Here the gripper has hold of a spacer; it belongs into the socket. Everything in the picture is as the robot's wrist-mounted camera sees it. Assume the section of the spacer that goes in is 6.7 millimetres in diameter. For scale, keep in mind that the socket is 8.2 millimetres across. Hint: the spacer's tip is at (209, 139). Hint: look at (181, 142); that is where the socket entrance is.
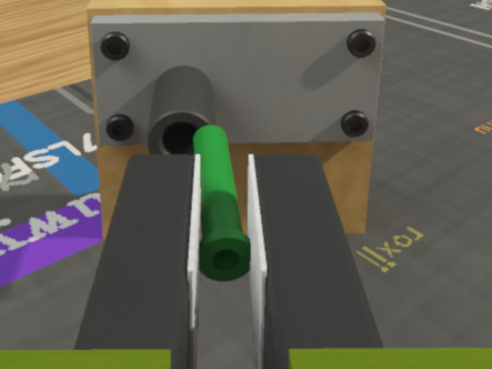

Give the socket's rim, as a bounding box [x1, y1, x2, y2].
[162, 124, 201, 159]
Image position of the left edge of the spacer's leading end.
(193, 140)
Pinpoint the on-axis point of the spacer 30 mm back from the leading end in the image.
(224, 245)
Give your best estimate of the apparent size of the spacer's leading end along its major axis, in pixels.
33 px
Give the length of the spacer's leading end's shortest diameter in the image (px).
27 px
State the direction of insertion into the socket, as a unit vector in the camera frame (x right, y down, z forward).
[-0.04, -0.34, 0.94]
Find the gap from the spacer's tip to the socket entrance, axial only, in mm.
2 mm
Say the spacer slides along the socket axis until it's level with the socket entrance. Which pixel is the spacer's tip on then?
(209, 134)
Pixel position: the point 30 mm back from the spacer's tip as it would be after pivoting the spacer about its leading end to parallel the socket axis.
(214, 231)
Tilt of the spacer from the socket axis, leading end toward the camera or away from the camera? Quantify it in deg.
Toward, 5°
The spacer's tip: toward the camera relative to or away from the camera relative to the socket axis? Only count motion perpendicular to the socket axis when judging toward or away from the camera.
Toward
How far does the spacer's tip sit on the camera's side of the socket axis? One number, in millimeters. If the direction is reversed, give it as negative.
2
